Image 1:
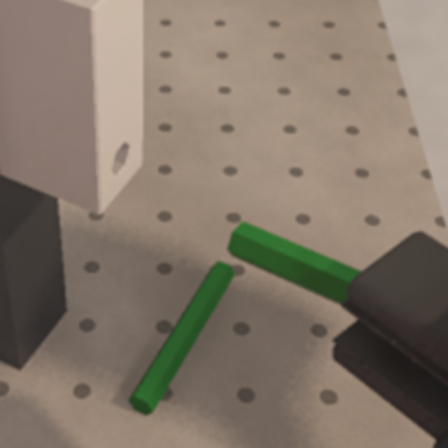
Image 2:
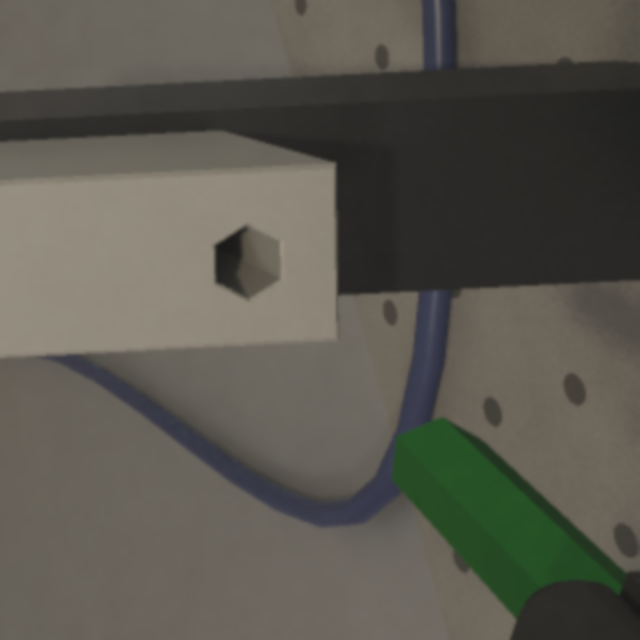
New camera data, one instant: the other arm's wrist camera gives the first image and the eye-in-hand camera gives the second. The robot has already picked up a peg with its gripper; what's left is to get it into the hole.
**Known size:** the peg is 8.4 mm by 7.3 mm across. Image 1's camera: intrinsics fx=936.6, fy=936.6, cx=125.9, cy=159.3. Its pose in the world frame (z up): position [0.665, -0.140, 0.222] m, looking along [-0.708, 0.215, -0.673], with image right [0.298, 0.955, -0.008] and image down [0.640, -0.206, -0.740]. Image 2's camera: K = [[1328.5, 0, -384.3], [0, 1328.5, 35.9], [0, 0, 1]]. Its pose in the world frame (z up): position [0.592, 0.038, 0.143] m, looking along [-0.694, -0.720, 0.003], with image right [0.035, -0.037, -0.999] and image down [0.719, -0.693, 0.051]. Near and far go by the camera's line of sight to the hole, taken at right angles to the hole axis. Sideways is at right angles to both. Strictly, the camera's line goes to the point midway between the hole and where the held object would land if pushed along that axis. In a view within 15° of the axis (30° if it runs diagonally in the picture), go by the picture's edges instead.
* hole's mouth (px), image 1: [121, 159]
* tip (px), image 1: [237, 238]
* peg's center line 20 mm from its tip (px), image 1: [319, 274]
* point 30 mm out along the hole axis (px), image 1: [236, 202]
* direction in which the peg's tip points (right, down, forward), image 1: [-0.78, -0.33, 0.53]
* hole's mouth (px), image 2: [249, 262]
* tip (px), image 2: [436, 459]
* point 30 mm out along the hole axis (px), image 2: [402, 336]
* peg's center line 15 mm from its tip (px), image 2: [532, 557]
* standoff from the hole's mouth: 34.9 mm
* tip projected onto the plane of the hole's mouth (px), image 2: [250, 346]
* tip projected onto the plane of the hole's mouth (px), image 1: [99, 183]

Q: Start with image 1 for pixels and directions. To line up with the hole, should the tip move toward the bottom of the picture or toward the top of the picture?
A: up

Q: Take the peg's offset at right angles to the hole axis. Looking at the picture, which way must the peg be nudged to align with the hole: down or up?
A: Up

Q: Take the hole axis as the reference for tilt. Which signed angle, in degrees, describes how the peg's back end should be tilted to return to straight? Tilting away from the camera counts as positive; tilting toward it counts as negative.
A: +10°

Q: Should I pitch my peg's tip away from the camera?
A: No.

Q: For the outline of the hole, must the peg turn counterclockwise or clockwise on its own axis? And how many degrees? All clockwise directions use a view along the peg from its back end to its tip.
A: counterclockwise, 3 degrees

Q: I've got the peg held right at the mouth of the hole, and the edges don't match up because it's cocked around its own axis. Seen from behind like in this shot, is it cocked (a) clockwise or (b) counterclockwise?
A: a

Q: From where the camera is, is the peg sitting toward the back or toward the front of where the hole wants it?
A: front

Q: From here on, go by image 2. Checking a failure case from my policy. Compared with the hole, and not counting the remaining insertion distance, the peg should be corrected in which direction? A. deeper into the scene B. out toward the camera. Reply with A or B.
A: B

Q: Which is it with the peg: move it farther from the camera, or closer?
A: Move it closer to the camera, 5.1 mm.
